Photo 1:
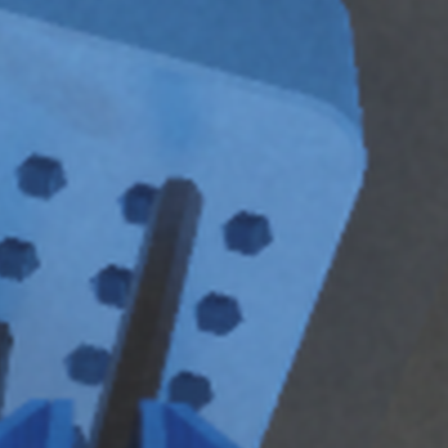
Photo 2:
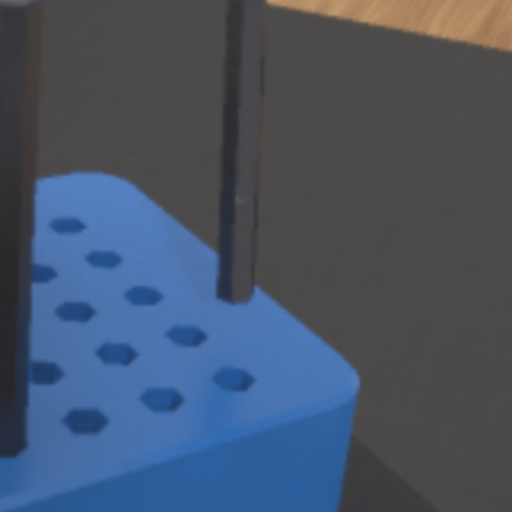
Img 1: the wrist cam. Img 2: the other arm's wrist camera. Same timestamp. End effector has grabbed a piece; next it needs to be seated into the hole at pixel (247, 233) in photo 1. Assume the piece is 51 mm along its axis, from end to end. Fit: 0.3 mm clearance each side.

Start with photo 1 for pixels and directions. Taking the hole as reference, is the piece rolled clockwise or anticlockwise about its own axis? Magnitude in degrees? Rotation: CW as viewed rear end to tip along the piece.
15° anticlockwise

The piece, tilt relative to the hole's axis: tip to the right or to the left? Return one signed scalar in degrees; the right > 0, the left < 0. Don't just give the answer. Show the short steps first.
Tip at x=179, y=195
30 mm back along its center line: x=133, y=378
If it were straight, that would be at x=174, y=390
The difference has a component of 41.3 px to the left
At about 12.92 px/mm, that's 41.3 / 12.92 = 3.2 mm
Its rear end leans asin(3.2 / 30) = 6° that way, so its tip points to the right
Answer: 6

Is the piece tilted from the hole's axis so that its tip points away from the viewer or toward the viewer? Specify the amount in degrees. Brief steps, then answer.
If it were straight, the piece would be seen about 30° from end-on
It's seen about 29° from end-on
Its rear end leans 30 - 29 = 1° toward the viewer, so its tip points away from the viewer
Answer: 1° away

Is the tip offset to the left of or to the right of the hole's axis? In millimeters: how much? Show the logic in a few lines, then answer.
Tip at x=179, y=195, hole at x=247, y=233
Gap along the axis ≈ 5.0 mm
Pushed straight in, it lands at x=180, y=167
Its miss has a component of 66.5 px to the left
Scale that way ≈ 11.07 px/mm
Offset = 66.5 / 11.07 = 6.0 mm
Answer: 6.0 mm left

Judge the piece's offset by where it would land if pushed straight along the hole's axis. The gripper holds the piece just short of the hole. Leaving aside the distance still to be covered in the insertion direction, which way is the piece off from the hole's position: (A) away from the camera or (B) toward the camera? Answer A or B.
B

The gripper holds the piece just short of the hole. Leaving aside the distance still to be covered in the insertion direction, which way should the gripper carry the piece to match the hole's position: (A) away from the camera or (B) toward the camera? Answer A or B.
A

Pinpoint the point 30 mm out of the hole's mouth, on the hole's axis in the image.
x=251, y=426

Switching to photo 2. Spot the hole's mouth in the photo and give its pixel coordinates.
x=233, y=379

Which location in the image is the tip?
x=235, y=297

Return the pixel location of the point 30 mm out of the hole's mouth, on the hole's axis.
x=264, y=125

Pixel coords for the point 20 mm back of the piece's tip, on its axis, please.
x=242, y=128

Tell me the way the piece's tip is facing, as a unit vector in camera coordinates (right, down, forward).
[-0.04, 0.92, 0.39]

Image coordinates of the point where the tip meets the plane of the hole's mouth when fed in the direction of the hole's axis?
x=230, y=335
